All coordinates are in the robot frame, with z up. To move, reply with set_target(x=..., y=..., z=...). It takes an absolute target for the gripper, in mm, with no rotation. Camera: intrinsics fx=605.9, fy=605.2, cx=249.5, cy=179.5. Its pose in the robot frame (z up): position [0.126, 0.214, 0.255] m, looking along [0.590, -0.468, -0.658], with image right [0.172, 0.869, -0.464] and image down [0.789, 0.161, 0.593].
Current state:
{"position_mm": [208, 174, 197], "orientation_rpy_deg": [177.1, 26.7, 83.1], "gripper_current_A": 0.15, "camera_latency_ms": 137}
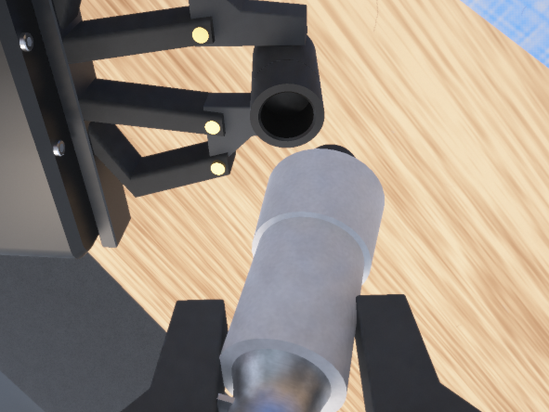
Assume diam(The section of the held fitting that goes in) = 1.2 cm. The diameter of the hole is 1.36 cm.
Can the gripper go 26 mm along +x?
set_target(x=234, y=174, z=197)
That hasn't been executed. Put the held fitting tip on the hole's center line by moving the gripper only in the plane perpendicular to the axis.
set_target(x=206, y=165, z=201)
